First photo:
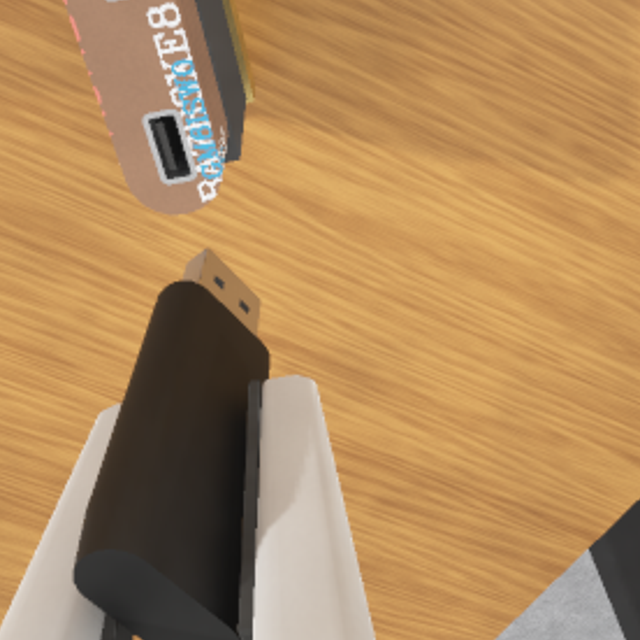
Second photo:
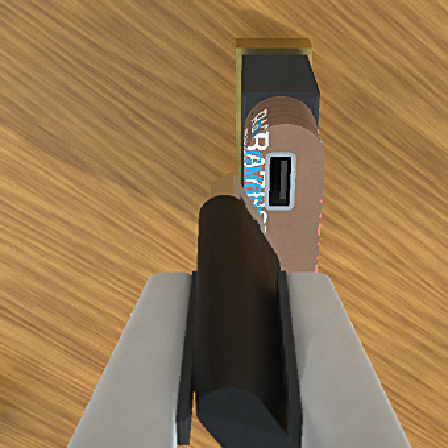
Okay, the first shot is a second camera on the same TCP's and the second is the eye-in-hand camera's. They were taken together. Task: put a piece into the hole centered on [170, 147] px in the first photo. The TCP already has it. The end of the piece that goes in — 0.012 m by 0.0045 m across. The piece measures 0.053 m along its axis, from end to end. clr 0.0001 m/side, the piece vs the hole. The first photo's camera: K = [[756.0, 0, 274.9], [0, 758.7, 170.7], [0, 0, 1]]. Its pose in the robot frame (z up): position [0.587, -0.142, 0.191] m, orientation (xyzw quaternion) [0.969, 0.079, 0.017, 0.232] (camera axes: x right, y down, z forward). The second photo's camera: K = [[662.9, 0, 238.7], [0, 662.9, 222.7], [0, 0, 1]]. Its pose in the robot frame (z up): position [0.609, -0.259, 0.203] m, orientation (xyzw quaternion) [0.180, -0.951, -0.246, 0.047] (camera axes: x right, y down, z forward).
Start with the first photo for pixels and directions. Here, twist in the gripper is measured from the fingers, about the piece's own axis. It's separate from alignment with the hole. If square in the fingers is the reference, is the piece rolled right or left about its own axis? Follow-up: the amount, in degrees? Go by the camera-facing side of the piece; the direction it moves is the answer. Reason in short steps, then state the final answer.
Across its tip, its midline runs from (196, 254) to (251, 307)
Square in the fingers, that would run from (214, 247) to (233, 314)
So it's rolled about 29° left
Answer: left, 29°
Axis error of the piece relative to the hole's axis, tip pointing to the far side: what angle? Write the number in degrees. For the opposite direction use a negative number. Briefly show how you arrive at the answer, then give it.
If it were straight, the piece would be seen about 35° from end-on
It's seen about 33° from end-on
Its tail end leans 35 - 33 = 2° to the near side, so its tip points to the far side
Answer: 2
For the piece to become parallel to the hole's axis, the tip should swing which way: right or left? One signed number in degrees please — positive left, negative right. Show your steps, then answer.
Tip at (224, 281)
50 mm back along its center line: (163, 585)
If it were straight, that would be at (189, 604)
The difference has a component of 29.2 px left
At about 11.11 px/mm, that's 29.2 / 11.11 = 2.6 mm
Its tail end leans asin(2.6 / 50) = 3° that way, so its tip points right
Answer: 3
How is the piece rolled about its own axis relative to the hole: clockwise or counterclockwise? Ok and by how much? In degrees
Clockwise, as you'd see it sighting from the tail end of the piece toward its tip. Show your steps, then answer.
Across its tip, its midline runs from (196, 254) to (251, 307)
Matched to the hole, that would run from (214, 247) to (233, 314)
So it's rolled about 29° counterclockwise
Answer: counterclockwise, 29°
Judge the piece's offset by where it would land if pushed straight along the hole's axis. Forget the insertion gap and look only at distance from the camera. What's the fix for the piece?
Move it toward the camera.
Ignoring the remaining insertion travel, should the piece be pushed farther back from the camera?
No.
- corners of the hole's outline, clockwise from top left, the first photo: (147, 119), (173, 114), (192, 175), (166, 179)
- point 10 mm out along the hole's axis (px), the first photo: (162, 173)
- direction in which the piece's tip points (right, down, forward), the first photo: [0.05, -0.41, 0.91]
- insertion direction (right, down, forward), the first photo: [0.00, -0.45, 0.89]
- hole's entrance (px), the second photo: (279, 181)
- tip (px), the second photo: (237, 201)
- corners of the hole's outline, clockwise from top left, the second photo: (269, 156), (291, 156), (289, 205), (268, 205)
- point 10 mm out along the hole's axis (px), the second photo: (282, 202)
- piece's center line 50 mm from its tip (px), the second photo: (251, 420)
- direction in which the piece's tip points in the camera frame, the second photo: [-0.03, -0.53, 0.85]
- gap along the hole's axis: 29.8 mm
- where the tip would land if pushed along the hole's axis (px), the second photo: (238, 139)
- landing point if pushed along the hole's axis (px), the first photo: (234, 187)
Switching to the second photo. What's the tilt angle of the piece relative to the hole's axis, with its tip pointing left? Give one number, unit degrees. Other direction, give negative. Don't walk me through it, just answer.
2
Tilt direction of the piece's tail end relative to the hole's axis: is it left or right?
right
